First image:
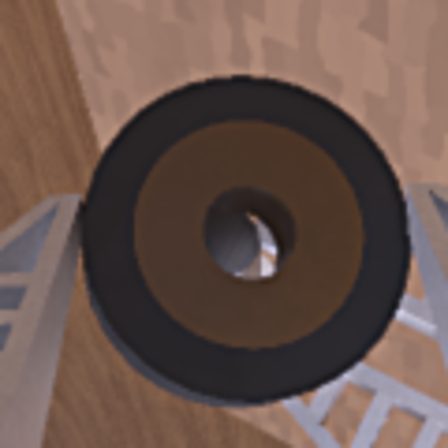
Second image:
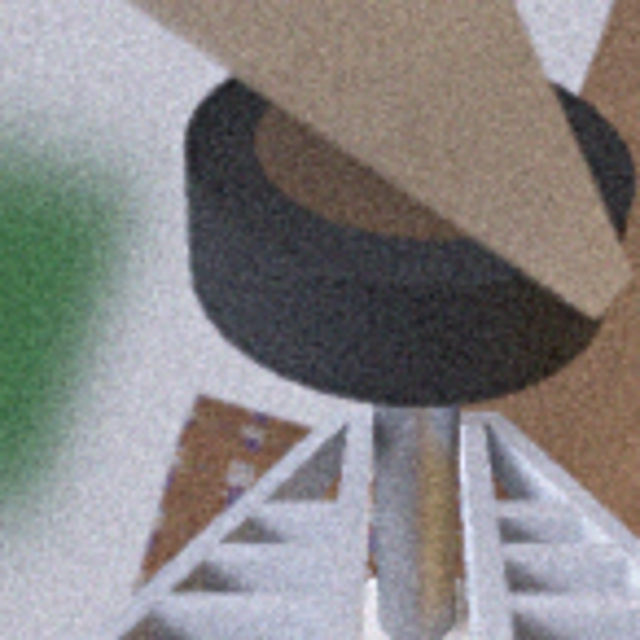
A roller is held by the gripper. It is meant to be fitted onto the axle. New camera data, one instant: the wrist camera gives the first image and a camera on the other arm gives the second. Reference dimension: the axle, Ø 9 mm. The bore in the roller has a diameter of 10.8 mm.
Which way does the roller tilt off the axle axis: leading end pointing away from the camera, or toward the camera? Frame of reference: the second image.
away
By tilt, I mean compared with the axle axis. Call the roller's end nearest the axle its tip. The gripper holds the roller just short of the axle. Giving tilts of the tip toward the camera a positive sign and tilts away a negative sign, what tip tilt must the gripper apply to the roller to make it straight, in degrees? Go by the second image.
+8°
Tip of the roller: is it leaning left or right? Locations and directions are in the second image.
Left.
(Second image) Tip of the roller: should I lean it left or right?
Right.
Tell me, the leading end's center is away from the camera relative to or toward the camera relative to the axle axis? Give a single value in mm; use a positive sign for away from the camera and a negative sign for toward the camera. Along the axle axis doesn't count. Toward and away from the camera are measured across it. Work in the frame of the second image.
-2.1
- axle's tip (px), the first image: (225, 241)
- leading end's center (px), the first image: (233, 253)
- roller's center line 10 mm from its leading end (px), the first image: (246, 236)
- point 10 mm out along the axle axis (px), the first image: (222, 224)
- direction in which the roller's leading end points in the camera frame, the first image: [-0.13, 0.30, 0.94]
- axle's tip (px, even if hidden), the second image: (416, 294)
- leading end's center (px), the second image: (400, 269)
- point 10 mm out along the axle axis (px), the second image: (416, 197)
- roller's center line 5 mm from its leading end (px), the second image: (404, 224)
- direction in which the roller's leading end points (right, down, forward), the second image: [-0.09, 0.75, 0.66]
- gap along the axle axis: 3.8 mm
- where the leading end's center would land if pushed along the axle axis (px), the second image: (400, 305)
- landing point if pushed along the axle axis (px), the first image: (234, 259)
